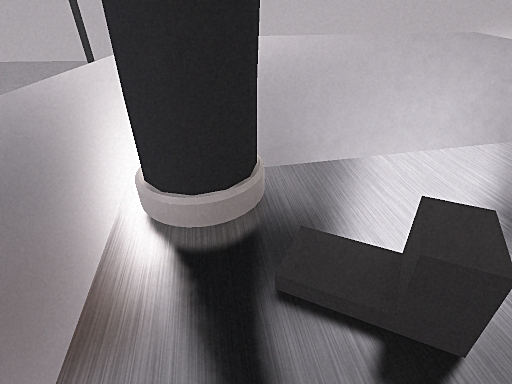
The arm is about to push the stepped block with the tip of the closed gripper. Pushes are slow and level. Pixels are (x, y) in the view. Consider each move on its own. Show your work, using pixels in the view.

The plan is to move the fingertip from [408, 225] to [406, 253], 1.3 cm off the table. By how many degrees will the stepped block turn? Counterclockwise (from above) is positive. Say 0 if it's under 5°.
Center of mass: [406, 271]
The line of the push goes through the center of mass.
That leaves almost no lever to turn it.
Answer: 0

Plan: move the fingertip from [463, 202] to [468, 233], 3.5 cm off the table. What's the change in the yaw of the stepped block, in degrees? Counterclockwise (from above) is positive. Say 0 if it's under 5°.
Center of mass: [406, 271]
Looking along the push, its line passes 1.8 cm left of the center of mass.
Pushing on the left turns it clockwise.
Answer: -19

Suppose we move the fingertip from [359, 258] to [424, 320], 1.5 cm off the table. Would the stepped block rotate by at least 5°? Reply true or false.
Center of mass: [406, 271]
Looking along the push, its line passes 1.1 cm right of the center of mass.
Pushing on the right turns it counterclockwise.
Answer: true

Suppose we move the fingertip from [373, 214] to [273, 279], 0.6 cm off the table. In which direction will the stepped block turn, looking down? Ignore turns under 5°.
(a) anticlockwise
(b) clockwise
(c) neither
Center of mass: [406, 271]
Looking along the push, its line passes 3.9 cm right of the center of mass.
Pushing on the right turns it counterclockwise.
Answer: a

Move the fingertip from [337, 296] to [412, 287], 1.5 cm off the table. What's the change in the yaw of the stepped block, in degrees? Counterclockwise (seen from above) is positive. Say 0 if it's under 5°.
Center of mass: [406, 271]
Looking along the push, its line passes 0.7 cm right of the center of mass.
Pushing on the right turns it counterclockwise.
Answer: 23
